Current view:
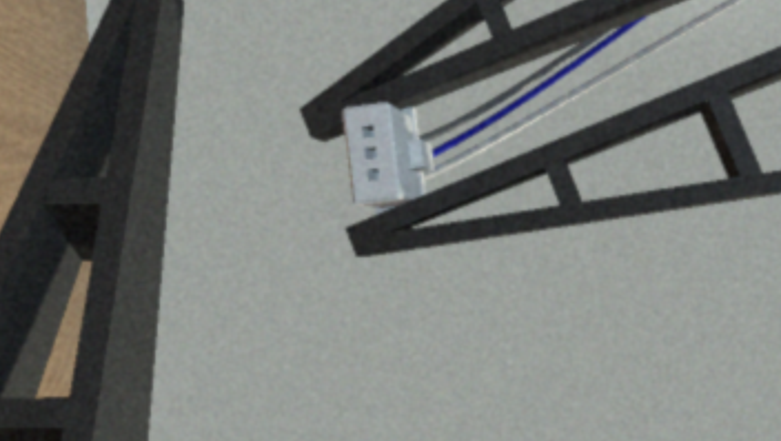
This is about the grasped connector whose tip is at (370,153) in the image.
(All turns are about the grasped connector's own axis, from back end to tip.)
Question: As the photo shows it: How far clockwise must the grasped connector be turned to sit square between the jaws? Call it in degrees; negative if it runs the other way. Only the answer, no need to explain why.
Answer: -14
